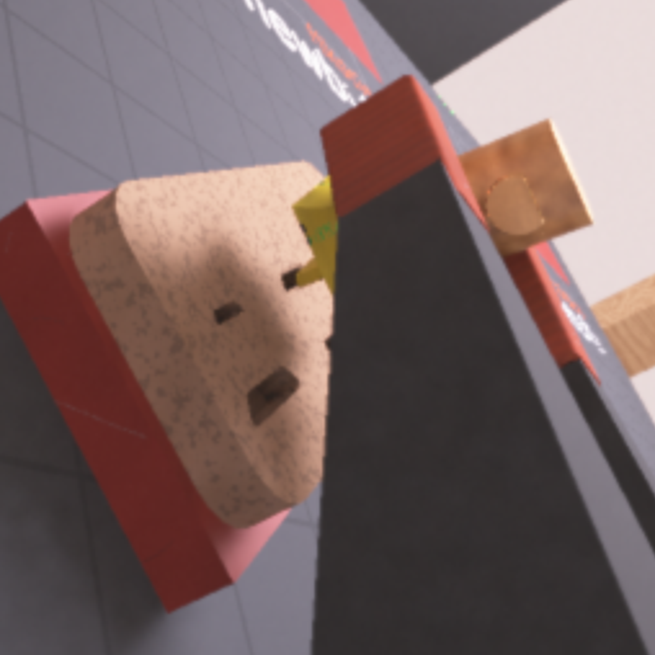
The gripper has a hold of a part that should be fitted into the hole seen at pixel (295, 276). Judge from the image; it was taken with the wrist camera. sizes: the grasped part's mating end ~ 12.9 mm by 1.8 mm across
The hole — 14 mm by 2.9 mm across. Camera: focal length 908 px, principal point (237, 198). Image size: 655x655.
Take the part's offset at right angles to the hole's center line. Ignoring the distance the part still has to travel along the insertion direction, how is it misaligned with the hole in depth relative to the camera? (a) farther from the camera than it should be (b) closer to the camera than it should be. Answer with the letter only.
b

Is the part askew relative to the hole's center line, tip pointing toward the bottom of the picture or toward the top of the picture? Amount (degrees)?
8 degrees up

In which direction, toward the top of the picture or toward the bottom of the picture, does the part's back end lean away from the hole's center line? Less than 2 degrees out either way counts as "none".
down

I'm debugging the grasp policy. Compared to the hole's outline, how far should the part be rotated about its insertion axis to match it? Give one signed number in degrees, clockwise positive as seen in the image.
7°

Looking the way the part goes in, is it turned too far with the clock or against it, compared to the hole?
Against it
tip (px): (306, 271)
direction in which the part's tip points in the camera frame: [-0.86, 0.37, 0.35]
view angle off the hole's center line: 71 degrees
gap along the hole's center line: 6.6 mm
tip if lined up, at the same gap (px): (329, 257)
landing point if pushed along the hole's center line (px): (269, 292)
